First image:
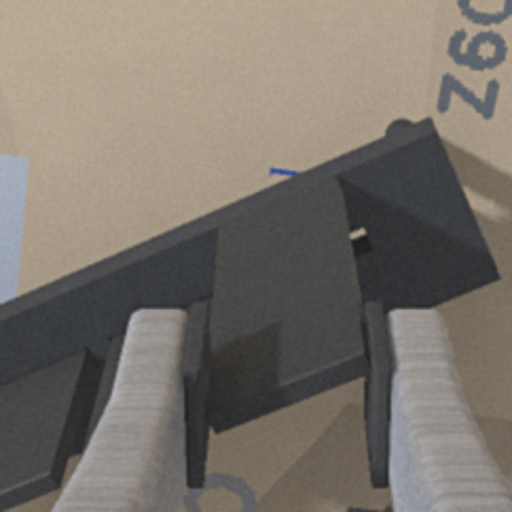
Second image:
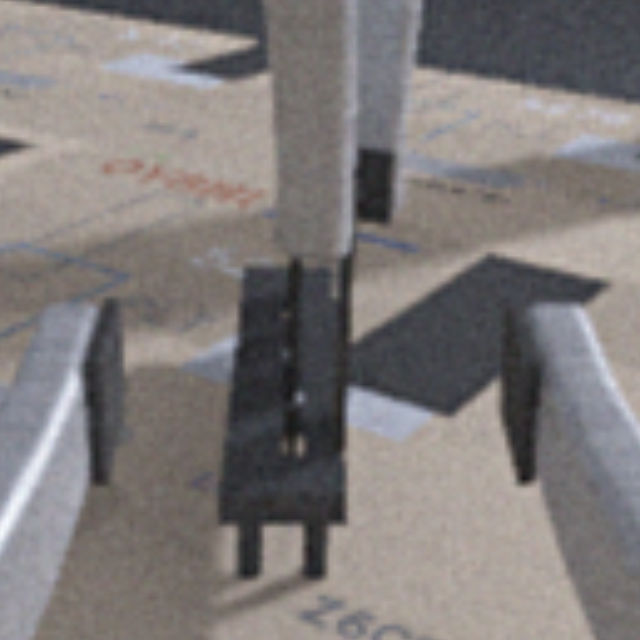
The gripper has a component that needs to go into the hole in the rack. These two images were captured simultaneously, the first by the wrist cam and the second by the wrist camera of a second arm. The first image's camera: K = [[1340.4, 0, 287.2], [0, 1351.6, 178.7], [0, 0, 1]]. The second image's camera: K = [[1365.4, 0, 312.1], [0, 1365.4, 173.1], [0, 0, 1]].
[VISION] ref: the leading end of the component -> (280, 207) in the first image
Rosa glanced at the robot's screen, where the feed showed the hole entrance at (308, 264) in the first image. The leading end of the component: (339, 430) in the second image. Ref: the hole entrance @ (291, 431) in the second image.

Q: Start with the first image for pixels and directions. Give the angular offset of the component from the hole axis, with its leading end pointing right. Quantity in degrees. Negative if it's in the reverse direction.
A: -1
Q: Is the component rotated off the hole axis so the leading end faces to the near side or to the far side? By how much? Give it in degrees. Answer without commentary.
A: far side, 1°
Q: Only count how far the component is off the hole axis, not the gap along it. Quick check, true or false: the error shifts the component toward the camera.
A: True
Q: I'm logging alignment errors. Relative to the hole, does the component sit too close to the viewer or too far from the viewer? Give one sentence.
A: It sits too close to the viewer.
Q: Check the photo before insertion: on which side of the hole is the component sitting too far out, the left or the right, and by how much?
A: The left, 4 mm
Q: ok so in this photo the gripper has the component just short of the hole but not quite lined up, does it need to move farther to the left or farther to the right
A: farther to the right
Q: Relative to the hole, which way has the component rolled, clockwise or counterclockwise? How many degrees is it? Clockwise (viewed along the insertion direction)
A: clockwise, 1°
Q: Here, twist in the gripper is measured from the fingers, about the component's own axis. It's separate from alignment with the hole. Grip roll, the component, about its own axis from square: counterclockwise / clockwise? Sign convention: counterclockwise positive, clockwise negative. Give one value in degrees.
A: +23
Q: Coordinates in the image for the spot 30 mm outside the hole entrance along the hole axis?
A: (312, 371)
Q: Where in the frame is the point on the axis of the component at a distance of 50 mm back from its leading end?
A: (289, 388)
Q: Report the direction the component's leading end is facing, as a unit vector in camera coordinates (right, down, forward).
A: [-0.02, -0.33, 0.94]
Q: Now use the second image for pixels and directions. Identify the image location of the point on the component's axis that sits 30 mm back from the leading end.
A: (345, 290)
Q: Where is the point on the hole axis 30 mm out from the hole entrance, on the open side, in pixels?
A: (295, 289)
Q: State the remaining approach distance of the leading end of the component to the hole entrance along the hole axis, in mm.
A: 0 mm
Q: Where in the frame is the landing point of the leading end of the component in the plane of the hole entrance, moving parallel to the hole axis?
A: (339, 432)
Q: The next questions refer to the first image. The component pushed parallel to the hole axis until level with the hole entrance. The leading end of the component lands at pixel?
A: (280, 206)
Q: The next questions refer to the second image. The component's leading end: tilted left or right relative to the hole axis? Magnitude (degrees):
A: 0°
